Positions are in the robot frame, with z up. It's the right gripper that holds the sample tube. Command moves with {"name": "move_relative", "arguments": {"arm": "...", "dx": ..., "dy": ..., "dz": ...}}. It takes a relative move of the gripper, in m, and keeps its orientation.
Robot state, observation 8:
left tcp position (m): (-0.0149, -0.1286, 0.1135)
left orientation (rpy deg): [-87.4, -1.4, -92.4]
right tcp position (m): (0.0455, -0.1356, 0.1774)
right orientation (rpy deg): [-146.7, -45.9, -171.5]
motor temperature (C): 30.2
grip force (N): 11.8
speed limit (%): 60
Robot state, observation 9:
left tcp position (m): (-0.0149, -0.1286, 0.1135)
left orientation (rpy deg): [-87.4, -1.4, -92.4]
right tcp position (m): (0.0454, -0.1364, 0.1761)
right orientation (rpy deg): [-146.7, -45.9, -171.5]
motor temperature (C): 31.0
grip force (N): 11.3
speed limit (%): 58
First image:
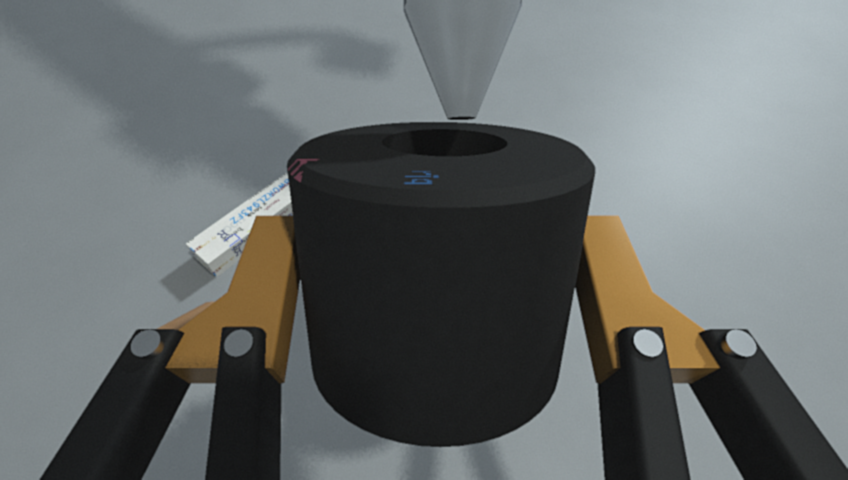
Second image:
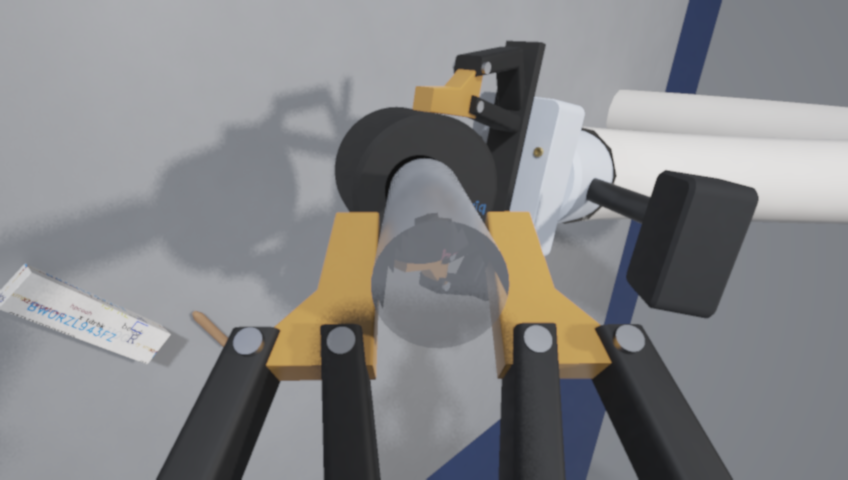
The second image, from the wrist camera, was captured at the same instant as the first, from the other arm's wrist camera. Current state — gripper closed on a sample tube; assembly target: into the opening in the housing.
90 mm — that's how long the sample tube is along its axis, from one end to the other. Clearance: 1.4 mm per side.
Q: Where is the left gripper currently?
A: (-0.0149, -0.1286, 0.1135)
